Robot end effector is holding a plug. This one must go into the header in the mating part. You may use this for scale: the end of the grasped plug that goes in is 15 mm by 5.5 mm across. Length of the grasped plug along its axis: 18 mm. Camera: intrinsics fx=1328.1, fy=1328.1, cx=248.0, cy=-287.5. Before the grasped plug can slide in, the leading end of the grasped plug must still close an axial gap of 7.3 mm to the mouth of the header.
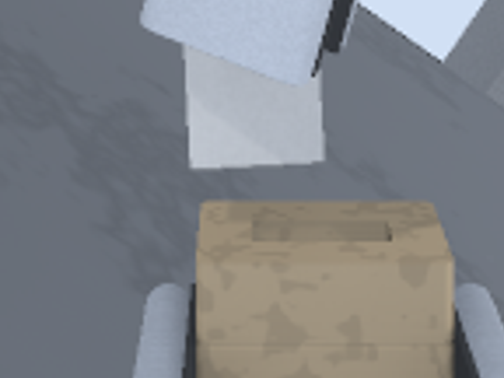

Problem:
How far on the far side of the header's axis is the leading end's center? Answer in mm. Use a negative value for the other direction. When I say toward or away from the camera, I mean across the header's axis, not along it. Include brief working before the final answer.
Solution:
Leading end at [257, 160], header at [320, 230]
Gap along the axis ≈ 7.3 mm
Pushed straight in, it lands at [257, 224]
Its miss has a component of 5.0 px further from the camera
Scale that way ≈ 3.47 px/mm
Offset = 5.0 / 3.47 = 1.4 mm
=> 1.4
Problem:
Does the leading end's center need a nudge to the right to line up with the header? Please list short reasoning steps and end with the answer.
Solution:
Leading end at [257, 160], header at [320, 230]
Gap along the axis ≈ 7.3 mm
Pushed straight in, it lands at [257, 224]
Its miss has a component of 63.5 px to the left
Scale that way ≈ 8.84 px/mm
Offset = 63.5 / 8.84 = 7.2 mm
=> yes
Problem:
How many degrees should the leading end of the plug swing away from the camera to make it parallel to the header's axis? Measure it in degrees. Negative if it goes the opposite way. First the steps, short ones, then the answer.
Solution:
If it were straight, the plug would be seen about 71° from end-on
It's seen about 73° from end-on
Its tail end leans 73 - 71 = 2° further from the camera, so its leading end points nearer to the camera
=> 2
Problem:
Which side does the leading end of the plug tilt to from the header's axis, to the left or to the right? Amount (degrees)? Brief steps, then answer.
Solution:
Leading end at [257, 160]
10 mm back along its center line: [252, 71]
If it were straight, that would be at [257, 72]
The difference has a component of 4.9 px to the left
At about 8.78 px/mm, that's 4.9 / 8.78 = 0.6 mm
Its tail end leans asin(0.6 / 10) = 3° that way, so its leading end points to the right
=> 3 deg right
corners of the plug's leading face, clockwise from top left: [192, 156], [321, 149], [324, 163], [190, 171]
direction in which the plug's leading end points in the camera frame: [0.05, 1.00, -0.03]
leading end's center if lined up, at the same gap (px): [320, 165]
